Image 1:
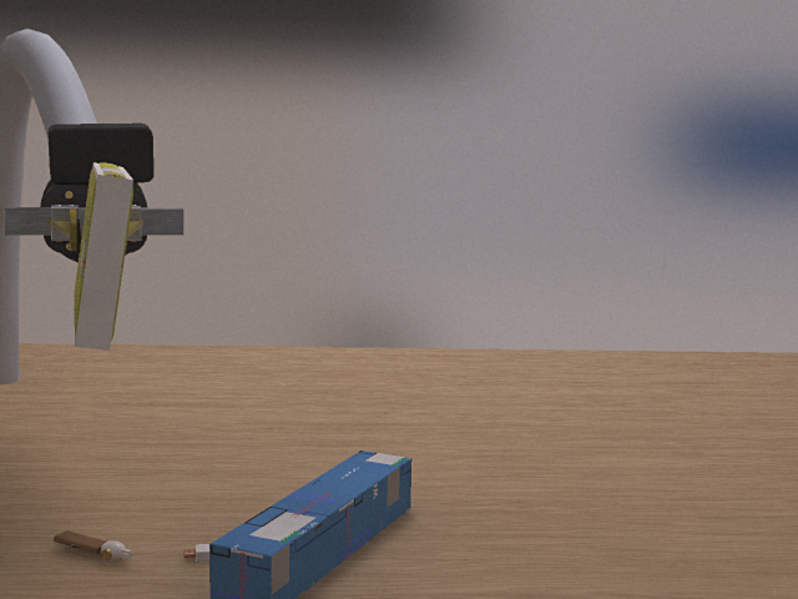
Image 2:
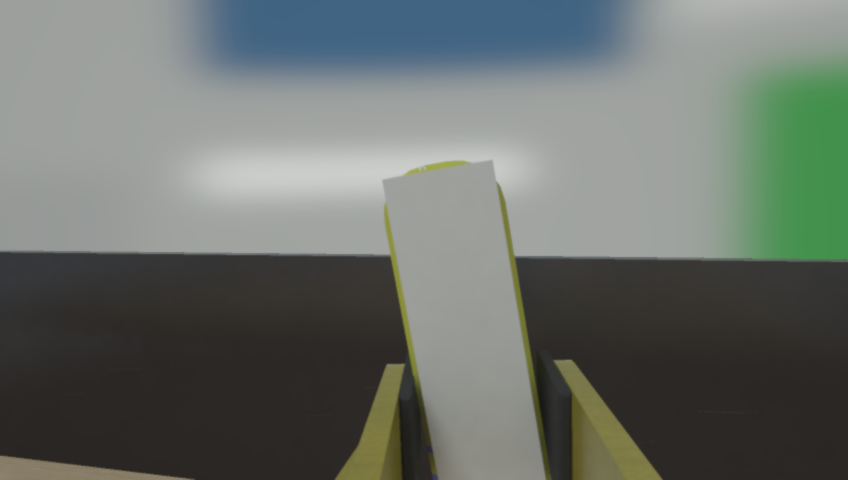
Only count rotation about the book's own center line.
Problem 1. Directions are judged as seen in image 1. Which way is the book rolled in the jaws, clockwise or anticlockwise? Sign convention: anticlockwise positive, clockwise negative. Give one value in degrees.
-8.2
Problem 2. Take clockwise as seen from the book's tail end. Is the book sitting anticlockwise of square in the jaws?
Yes
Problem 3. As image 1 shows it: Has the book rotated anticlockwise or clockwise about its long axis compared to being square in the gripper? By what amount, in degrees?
Clockwise, 8.2°
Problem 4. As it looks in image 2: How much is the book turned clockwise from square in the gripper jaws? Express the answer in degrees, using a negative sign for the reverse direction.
-8.2
